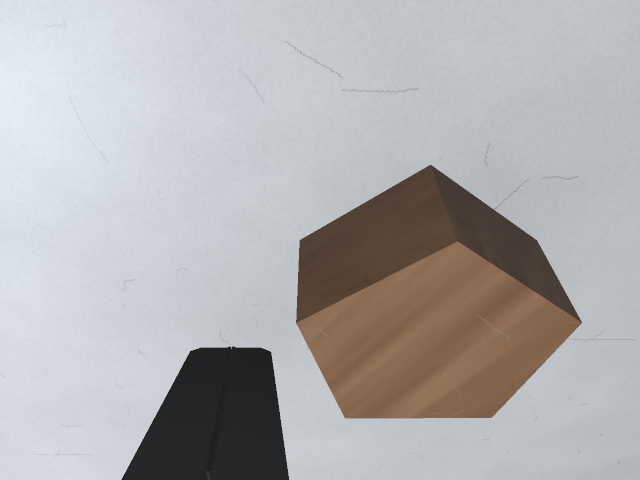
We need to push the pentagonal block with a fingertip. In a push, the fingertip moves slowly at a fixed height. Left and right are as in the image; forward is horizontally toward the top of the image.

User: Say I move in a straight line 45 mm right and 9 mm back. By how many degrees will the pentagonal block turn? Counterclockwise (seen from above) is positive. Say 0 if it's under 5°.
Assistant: 46

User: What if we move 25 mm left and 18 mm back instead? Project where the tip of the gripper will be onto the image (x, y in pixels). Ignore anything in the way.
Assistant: (134, 401)

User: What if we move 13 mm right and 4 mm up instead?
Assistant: (293, 367)
